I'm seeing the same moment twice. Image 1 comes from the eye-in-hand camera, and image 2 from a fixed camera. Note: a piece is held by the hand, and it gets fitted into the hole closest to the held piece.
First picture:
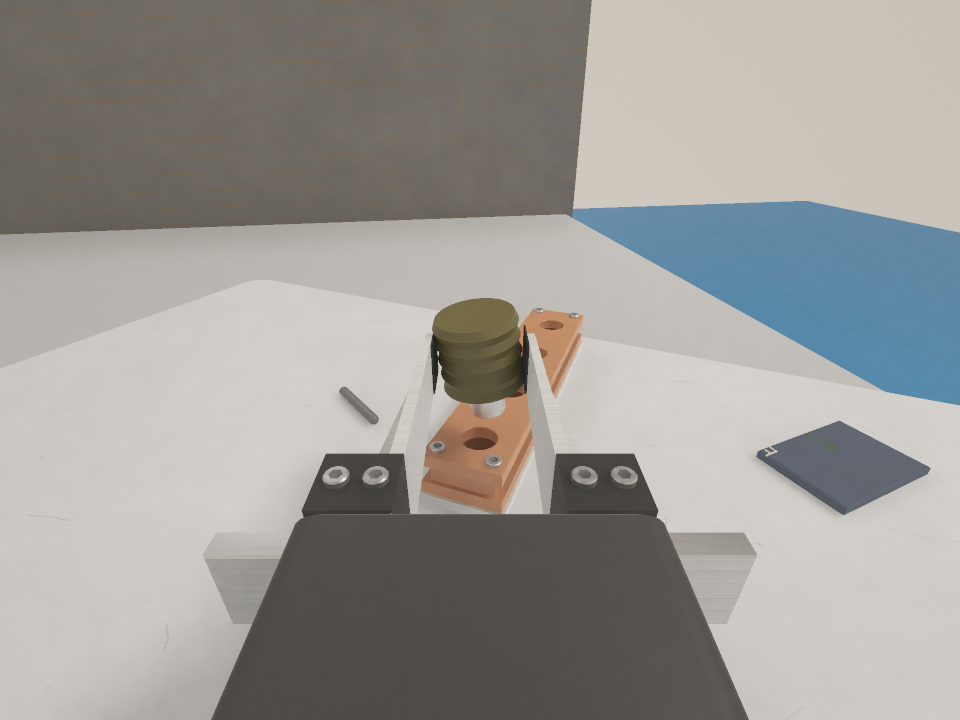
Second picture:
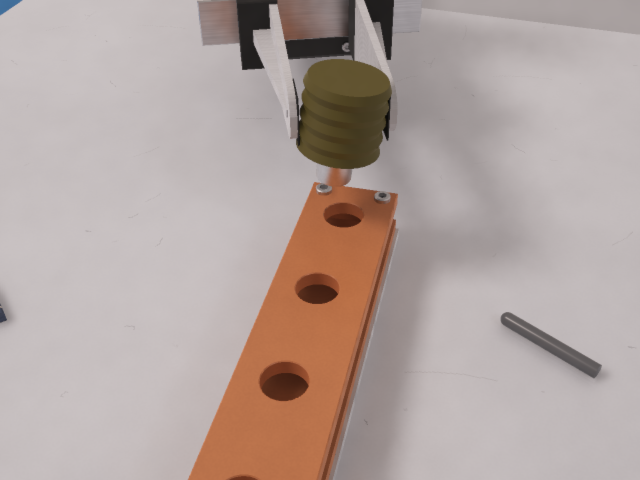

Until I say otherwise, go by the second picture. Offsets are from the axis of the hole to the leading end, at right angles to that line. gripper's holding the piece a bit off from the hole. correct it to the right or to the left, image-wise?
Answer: to the right
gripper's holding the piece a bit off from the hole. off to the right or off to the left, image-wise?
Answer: to the left
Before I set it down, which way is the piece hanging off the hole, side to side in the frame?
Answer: Left
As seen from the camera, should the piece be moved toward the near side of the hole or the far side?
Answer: near
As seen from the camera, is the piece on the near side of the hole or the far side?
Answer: far
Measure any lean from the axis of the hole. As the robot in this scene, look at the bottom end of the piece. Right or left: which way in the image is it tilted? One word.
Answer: left
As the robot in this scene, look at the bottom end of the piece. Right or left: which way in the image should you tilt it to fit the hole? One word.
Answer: right
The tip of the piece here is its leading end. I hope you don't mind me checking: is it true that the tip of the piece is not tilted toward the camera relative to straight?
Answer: No
